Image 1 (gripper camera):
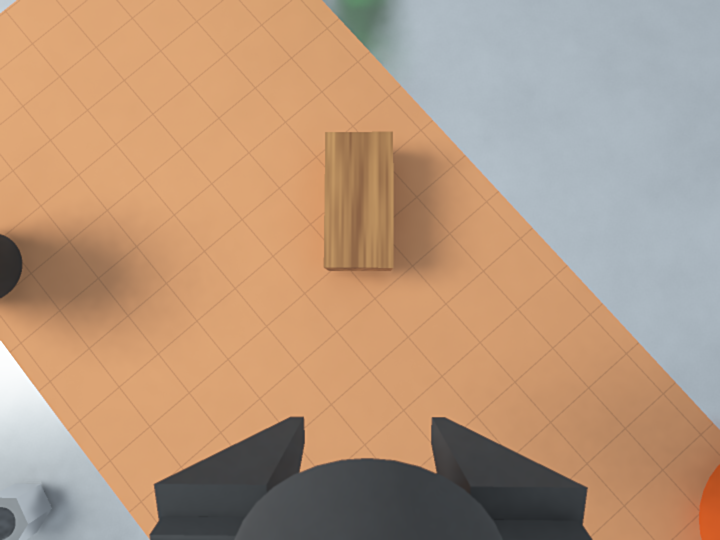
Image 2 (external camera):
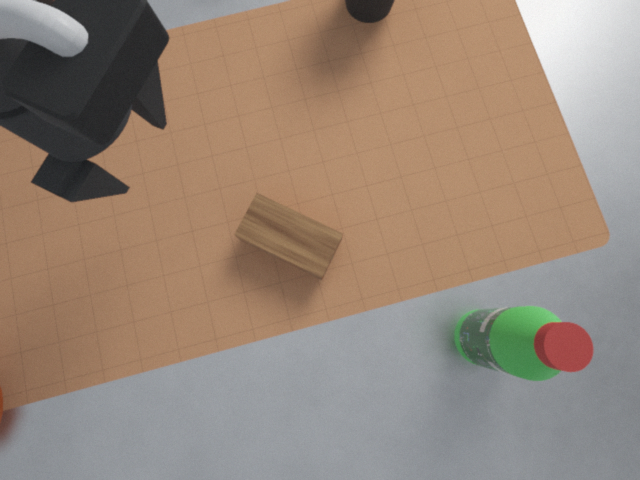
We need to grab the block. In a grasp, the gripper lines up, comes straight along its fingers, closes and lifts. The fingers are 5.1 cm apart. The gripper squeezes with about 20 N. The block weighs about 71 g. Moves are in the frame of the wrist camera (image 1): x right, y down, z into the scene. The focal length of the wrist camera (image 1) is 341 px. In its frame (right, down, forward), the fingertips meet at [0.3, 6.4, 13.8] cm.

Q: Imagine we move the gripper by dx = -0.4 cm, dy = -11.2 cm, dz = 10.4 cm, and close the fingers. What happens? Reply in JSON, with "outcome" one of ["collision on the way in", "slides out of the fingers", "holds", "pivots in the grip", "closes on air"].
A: {"outcome": "holds"}

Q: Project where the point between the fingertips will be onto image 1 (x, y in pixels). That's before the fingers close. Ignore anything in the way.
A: [359, 202]

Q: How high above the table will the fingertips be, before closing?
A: 0.9 cm
